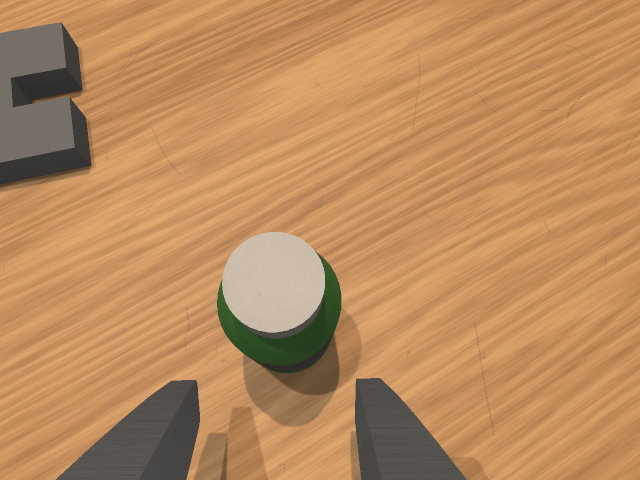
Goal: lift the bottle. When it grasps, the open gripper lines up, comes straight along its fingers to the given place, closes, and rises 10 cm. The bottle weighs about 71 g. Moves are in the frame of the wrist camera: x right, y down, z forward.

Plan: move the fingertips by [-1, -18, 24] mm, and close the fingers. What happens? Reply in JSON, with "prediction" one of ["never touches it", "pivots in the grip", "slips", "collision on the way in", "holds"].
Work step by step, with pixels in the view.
Open fingertips: [212, 329] and [347, 328]
Their height above the table: 38 mm
Way in: clear.
The fingers overlap it by 30 mm from their tips.
Width at the pads: 39 mm
Once gripped, the pads press on it head-on.
Weight: about 71 g
Center of mass: [283, 311]
The pads can hold that.
Answer: {"prediction": "holds"}

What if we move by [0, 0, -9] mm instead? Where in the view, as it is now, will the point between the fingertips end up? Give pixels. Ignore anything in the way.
[274, 409]

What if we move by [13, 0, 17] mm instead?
[317, 383]

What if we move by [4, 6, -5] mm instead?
[289, 423]

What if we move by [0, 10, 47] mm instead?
[287, 386]

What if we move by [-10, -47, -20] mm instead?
[234, 254]

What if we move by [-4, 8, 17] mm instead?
[270, 407]

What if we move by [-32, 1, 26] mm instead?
[199, 380]
